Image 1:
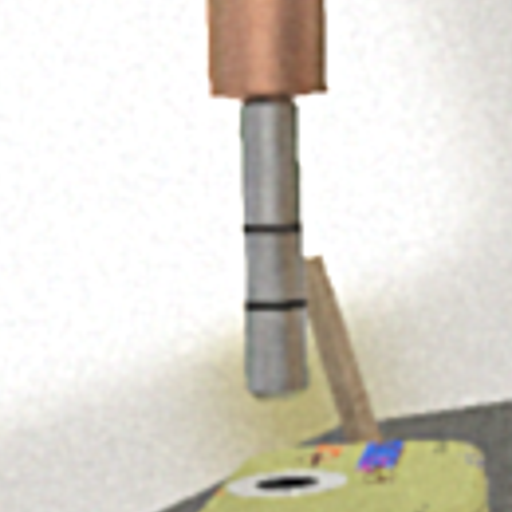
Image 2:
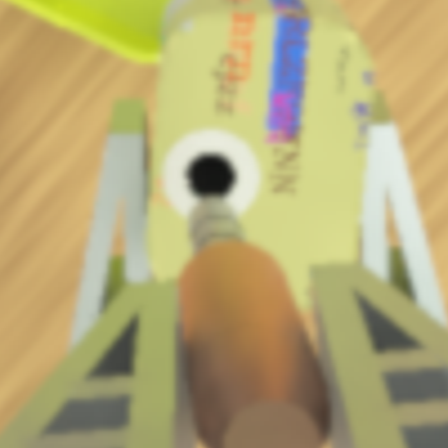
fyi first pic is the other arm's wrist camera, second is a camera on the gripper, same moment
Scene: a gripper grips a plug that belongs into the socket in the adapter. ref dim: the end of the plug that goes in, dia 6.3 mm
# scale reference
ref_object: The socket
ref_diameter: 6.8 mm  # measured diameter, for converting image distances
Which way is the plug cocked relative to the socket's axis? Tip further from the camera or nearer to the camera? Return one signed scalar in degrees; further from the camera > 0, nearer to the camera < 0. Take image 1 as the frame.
-0.2
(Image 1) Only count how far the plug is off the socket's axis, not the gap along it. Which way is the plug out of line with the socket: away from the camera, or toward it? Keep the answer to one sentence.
It is out of line toward the camera.
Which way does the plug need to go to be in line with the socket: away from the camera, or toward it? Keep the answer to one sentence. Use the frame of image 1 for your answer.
It needs to go away from the camera.
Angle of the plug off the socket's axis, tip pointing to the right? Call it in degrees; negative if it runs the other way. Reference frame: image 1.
-3.1
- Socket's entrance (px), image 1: (286, 483)
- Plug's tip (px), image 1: (277, 397)
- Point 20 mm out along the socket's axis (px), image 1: (270, 291)
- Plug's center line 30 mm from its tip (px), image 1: (268, 96)
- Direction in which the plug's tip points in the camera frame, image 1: [0.04, 0.99, 0.11]
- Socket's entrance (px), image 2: (210, 176)
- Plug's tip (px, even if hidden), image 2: (212, 220)
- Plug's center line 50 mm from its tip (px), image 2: (250, 362)
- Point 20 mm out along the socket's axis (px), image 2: (213, 219)
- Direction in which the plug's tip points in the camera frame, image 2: [0.03, -0.16, 0.99]
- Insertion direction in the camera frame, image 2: [0.08, -0.17, 0.98]
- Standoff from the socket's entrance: 9.5 mm
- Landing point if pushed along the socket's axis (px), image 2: (211, 200)
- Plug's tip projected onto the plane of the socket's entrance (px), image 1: (285, 489)
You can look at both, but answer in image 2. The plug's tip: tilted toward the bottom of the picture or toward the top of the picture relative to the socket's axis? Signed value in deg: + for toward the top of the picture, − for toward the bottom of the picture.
-0.5
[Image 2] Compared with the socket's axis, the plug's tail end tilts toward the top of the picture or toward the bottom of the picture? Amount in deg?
Up, 0.5°
